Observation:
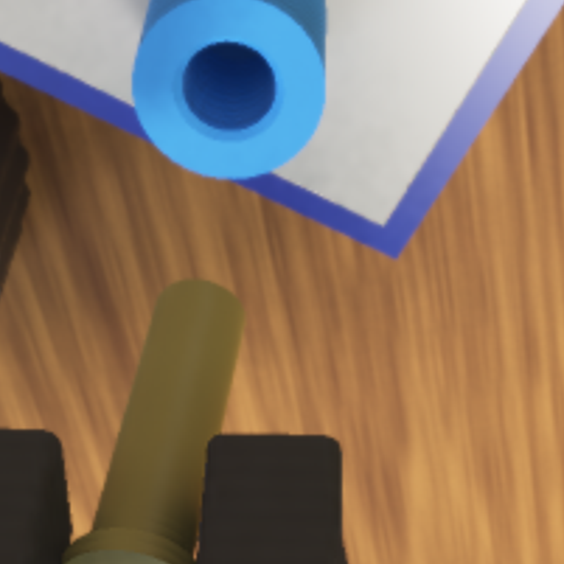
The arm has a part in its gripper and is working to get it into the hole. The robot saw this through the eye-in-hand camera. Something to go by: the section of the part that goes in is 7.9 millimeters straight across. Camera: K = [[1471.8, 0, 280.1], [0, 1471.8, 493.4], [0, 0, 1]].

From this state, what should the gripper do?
Swing the part's tail end 5° right and 10° closer to the camera, pivoting on its tip. Shift the part 8 mm closer to the camera. Then push it straight in.
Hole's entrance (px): (228, 90)
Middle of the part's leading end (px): (200, 314)
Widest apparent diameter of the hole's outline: 95 px
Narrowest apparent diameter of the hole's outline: 89 px
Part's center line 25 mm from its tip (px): (144, 536)
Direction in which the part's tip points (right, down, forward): [0.13, -0.74, 0.66]
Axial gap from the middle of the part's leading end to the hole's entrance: 28 mm
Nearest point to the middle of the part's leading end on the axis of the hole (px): (210, 234)
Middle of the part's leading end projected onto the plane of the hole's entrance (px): (219, 164)
